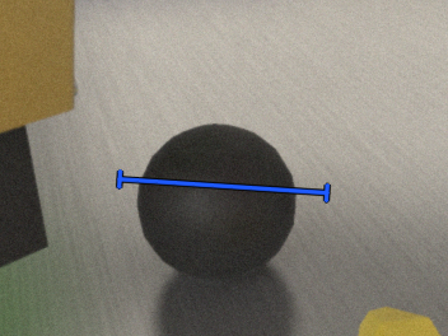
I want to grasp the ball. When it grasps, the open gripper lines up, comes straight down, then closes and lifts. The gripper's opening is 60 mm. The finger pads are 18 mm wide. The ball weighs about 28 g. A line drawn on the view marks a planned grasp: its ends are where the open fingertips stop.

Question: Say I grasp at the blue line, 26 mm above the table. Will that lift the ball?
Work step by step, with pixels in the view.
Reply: Open fingertips: [119, 179] and [326, 192]
Way in: clear.
The fingers overlap it by 18 mm from their tips.
Width at the pads: 42 mm
Once gripped, the pads press on it about 10° from head-on.
Weight: about 28 g
Center of mass: [218, 202], 2 mm horizontally from the middle of where it's gripped
The pads can hold that.
Answer: Yes.
